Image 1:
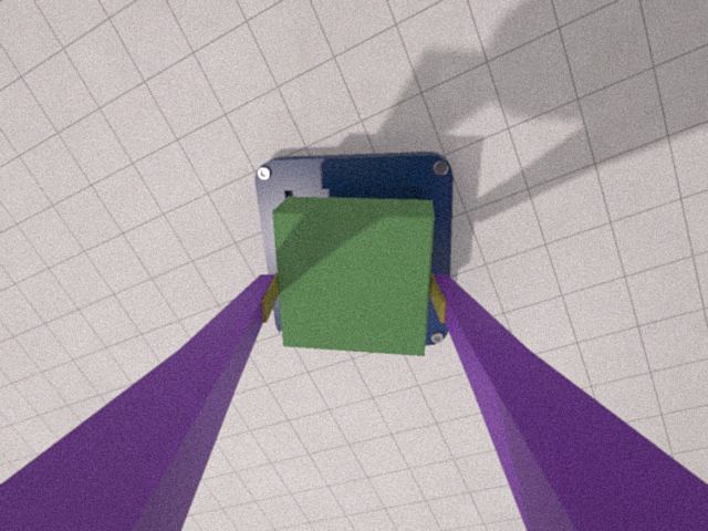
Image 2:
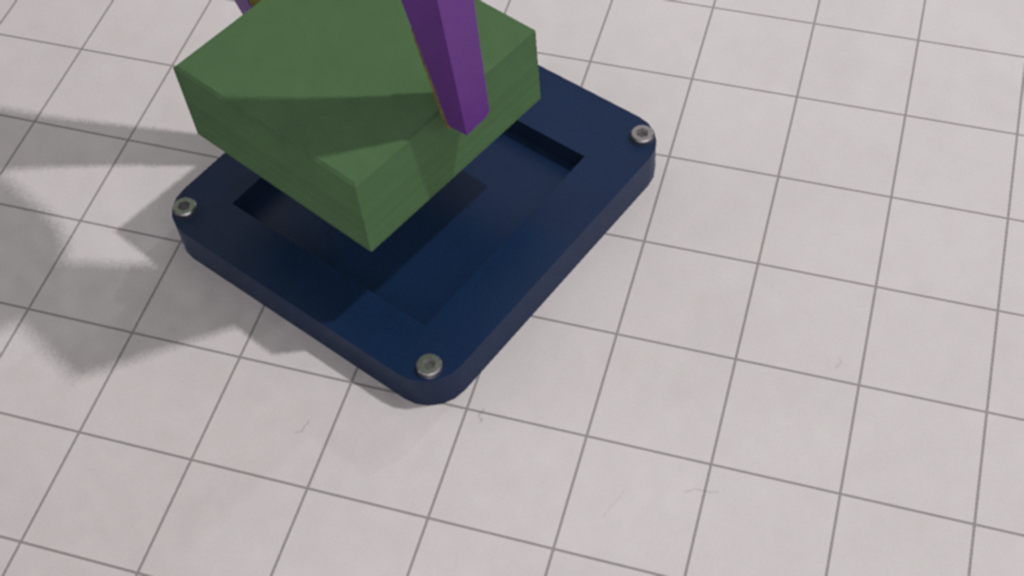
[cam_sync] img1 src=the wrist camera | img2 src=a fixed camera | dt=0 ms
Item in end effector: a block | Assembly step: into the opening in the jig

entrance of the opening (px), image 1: [355, 253]
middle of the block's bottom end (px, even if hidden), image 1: [358, 264]
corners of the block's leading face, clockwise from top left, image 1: [290, 197], [430, 201], [422, 325], [297, 318]
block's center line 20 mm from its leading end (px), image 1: [352, 284]
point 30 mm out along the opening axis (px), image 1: [344, 279]
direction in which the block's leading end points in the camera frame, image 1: [0.13, -0.39, 0.91]
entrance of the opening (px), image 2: [409, 179]
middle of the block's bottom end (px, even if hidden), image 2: [369, 118]
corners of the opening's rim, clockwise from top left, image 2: [231, 203], [395, 54], [584, 156], [425, 325]
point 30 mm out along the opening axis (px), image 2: [394, 97]
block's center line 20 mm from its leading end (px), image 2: [355, 57]
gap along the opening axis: 23 mm
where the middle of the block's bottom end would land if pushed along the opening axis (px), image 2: [382, 181]
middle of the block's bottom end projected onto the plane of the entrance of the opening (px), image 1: [365, 245]
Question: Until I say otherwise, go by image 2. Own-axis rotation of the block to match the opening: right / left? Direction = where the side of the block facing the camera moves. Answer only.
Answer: right
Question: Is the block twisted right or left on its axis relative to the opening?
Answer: left
